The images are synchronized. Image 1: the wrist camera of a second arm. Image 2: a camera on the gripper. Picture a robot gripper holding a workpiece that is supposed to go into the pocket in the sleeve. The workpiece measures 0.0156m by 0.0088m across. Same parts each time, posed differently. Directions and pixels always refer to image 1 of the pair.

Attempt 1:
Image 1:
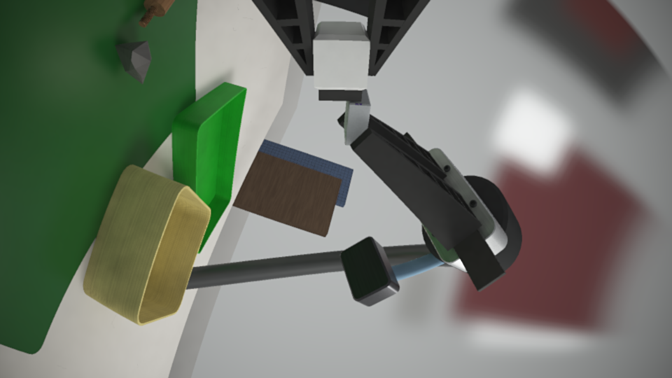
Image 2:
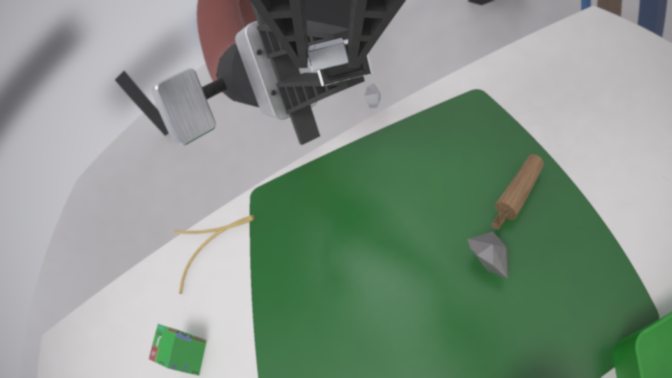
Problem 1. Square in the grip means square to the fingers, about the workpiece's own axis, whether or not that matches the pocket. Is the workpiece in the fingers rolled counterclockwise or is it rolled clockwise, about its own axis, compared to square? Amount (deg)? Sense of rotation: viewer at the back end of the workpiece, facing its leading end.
Counterclockwise, 14°
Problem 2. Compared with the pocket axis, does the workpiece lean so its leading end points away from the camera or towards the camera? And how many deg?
Away, 1°
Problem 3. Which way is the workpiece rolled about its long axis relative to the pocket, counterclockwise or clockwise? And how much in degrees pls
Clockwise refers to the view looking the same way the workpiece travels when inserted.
Clockwise, 1°
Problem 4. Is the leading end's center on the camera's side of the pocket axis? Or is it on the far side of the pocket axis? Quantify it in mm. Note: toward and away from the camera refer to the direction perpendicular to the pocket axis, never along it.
Camera's side, 5 mm

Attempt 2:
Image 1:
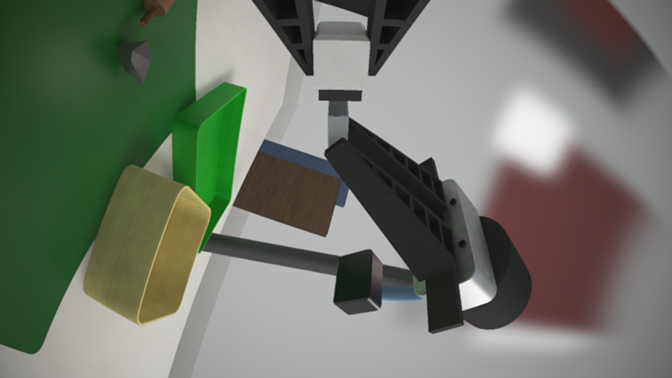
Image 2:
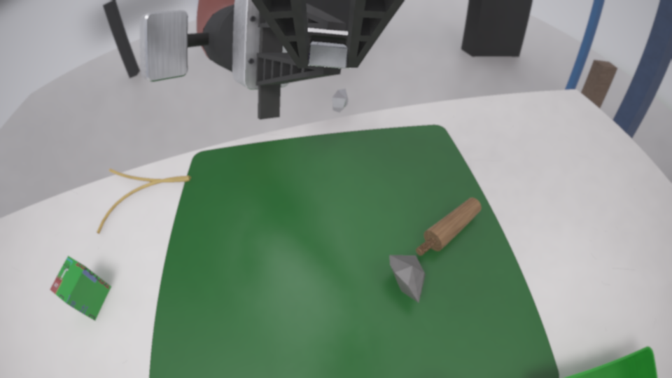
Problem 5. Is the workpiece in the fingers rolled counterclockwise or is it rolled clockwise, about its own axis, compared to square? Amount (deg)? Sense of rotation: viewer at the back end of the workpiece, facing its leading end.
Clockwise, 6°
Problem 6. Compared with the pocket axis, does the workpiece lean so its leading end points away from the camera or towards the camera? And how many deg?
0°
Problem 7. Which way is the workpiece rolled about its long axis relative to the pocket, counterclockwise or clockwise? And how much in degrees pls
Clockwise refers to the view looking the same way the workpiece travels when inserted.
0°
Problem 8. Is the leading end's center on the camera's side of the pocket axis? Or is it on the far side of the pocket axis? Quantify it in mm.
0 mm

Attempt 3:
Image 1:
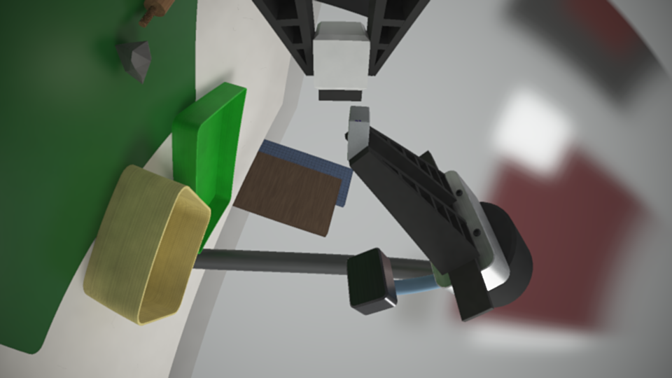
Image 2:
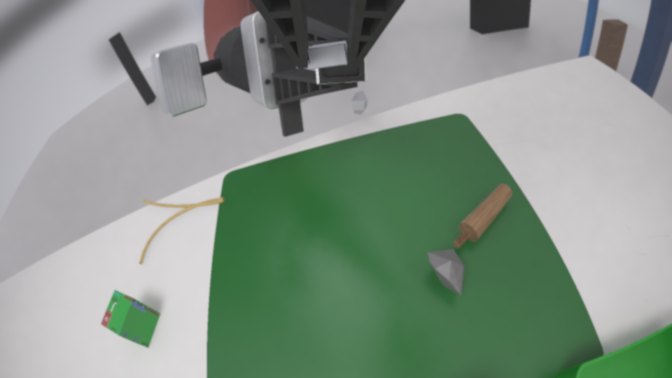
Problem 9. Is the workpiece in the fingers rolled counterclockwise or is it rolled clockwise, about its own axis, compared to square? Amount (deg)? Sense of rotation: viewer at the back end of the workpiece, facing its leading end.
Counterclockwise, 9°
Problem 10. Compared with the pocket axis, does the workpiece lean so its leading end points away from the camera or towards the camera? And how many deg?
Away, 5°
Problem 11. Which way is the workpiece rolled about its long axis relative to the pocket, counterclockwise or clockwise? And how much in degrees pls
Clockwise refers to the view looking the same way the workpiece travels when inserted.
Counterclockwise, 5°
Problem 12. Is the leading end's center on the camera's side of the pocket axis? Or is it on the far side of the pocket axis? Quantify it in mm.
Camera's side, 4 mm

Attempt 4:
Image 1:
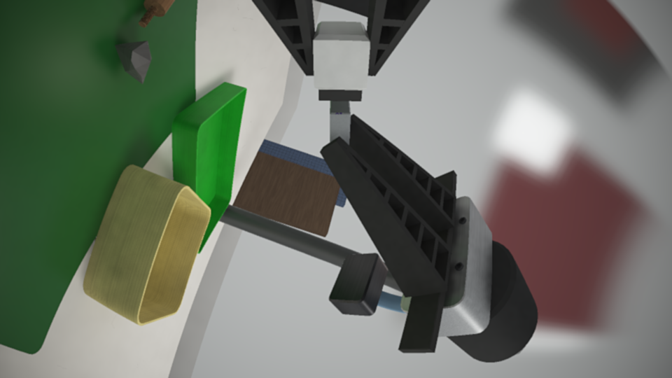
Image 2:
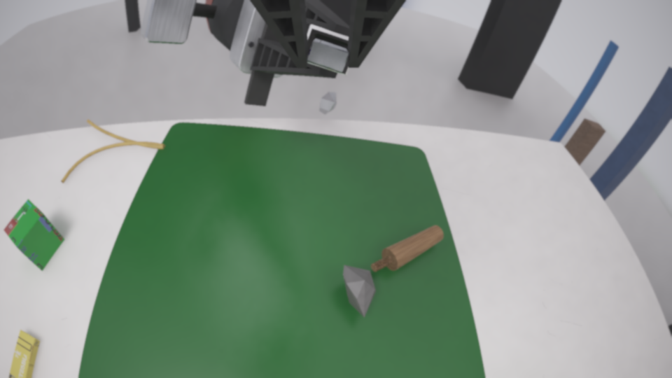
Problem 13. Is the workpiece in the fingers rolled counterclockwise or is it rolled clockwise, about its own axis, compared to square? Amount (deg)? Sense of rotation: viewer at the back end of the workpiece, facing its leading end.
Clockwise, 19°
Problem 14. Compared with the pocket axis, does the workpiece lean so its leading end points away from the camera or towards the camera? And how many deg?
0°
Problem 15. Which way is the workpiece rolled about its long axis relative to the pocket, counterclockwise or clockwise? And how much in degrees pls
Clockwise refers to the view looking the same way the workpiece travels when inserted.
0°
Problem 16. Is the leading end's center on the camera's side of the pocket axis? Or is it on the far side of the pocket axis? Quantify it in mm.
Camera's side, 1 mm

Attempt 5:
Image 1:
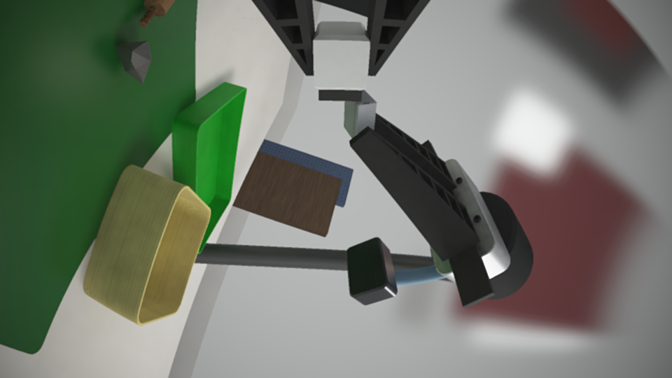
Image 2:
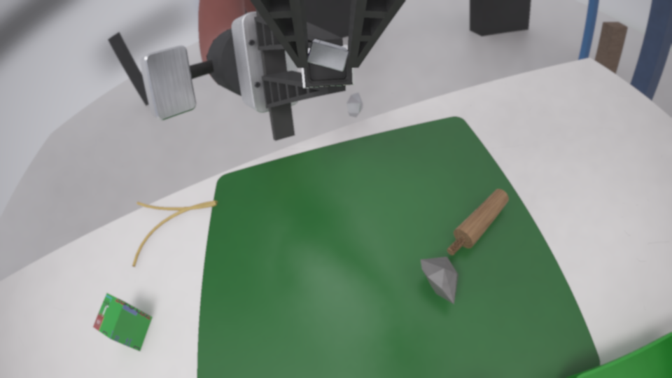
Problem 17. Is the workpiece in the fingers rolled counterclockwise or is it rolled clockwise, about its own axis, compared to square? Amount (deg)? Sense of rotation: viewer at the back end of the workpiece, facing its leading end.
Clockwise, 16°
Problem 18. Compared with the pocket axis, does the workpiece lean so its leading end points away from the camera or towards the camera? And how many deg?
0°
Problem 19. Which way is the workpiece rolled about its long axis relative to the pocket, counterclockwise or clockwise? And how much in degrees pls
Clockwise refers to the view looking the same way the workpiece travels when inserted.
Clockwise, 20°
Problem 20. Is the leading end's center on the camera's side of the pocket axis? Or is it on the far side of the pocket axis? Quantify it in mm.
Far side, 1 mm
